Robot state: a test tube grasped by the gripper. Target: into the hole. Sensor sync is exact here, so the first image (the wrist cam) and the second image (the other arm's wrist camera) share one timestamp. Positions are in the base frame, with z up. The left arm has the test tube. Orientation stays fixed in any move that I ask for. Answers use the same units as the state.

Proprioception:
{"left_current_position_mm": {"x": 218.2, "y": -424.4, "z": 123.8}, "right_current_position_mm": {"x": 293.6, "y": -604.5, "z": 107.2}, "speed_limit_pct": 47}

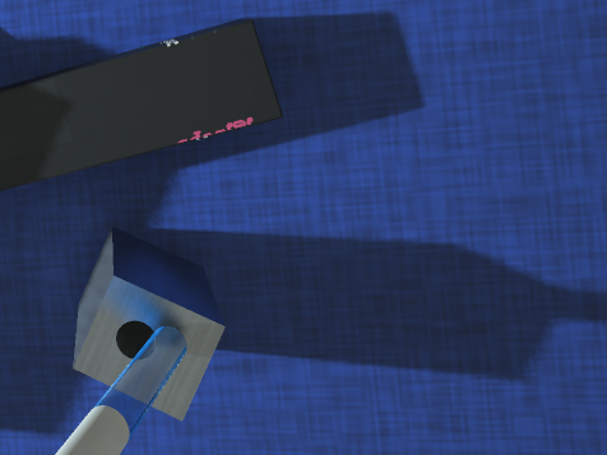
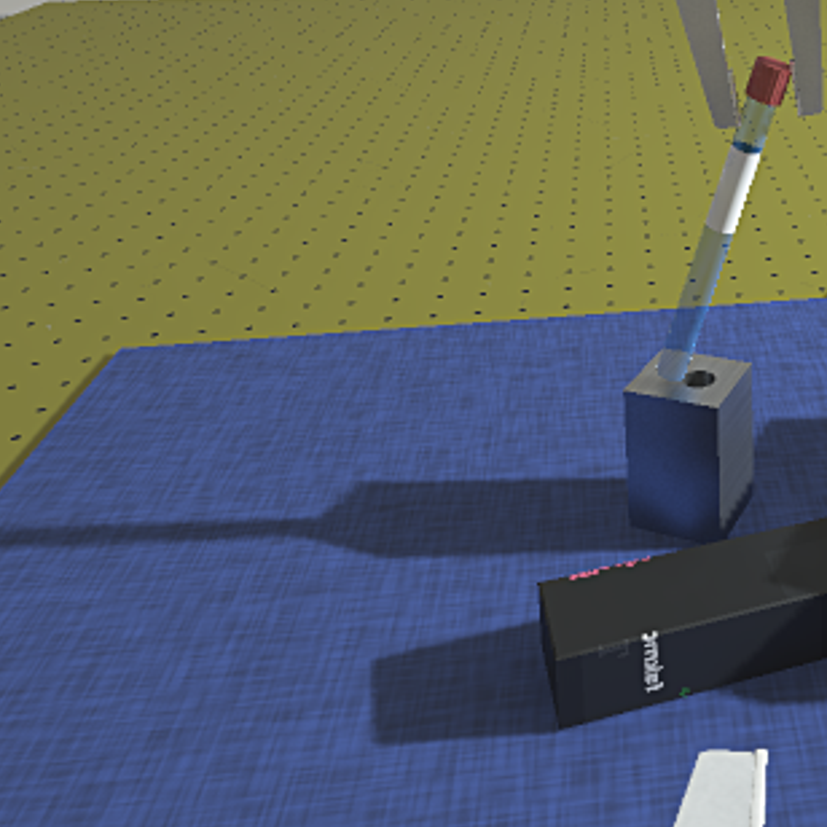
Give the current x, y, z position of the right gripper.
{"x": 293.6, "y": -604.5, "z": 107.2}
